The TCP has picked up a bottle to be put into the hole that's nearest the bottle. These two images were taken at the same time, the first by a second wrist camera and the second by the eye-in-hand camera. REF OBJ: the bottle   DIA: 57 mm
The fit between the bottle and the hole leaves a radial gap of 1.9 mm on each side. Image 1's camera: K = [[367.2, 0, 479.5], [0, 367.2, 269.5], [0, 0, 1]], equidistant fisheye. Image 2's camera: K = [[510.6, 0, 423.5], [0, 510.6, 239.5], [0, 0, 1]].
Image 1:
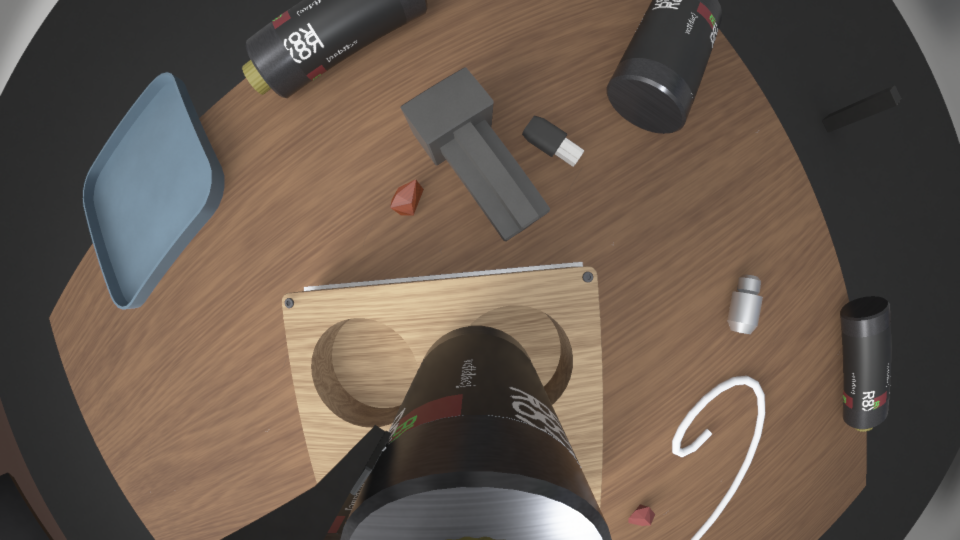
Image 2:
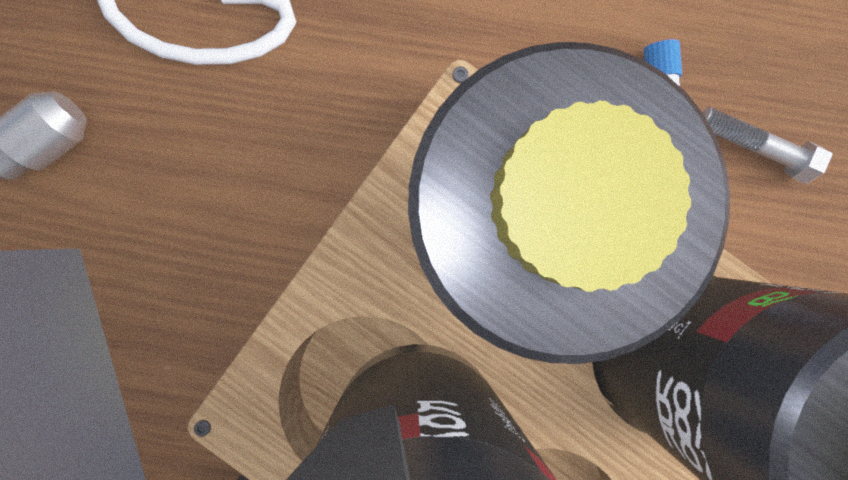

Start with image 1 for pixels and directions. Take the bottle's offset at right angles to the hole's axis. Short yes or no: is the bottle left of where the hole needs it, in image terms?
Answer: Yes
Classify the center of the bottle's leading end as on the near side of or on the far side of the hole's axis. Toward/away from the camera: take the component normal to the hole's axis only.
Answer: Far side
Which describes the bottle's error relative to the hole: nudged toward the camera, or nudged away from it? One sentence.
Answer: It's nudged away from the camera.
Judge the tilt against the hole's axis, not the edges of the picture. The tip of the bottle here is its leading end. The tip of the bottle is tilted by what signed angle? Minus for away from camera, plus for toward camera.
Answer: +3.6°
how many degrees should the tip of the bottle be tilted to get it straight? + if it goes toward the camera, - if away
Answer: -3.6°
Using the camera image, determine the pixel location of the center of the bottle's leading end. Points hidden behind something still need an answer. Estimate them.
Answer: (476, 380)
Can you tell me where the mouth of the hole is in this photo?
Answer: (514, 364)
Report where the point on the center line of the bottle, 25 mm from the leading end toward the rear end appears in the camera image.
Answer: (476, 400)
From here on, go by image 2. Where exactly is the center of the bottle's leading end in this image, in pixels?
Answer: (417, 426)
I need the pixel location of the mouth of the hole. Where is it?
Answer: (364, 402)
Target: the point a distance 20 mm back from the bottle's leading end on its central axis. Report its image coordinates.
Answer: (419, 446)
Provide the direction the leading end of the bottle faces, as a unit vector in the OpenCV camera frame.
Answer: [-0.04, 0.05, 1.00]
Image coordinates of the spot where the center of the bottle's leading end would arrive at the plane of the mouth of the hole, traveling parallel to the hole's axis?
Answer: (417, 423)
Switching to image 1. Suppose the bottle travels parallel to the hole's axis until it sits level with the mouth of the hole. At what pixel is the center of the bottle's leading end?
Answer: (476, 378)
